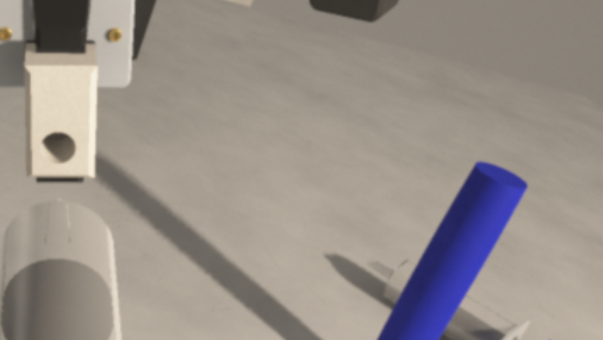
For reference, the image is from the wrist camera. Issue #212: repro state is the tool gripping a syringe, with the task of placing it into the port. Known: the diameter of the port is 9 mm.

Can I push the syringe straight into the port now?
Yes. It's lined up and straight, so push it straight in.
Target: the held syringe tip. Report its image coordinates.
(58, 206)
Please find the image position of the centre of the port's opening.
(58, 148)
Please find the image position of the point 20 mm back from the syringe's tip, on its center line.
(57, 256)
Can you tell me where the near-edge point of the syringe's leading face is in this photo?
(58, 198)
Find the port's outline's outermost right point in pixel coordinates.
(76, 148)
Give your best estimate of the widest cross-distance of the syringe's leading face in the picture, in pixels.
19 px
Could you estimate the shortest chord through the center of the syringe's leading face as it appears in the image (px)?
16 px
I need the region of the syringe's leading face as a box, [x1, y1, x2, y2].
[48, 198, 67, 214]
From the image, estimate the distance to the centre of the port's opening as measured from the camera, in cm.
23.5 cm
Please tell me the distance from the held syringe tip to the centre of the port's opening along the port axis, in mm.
30 mm
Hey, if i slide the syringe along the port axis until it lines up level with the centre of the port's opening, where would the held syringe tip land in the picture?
(58, 146)
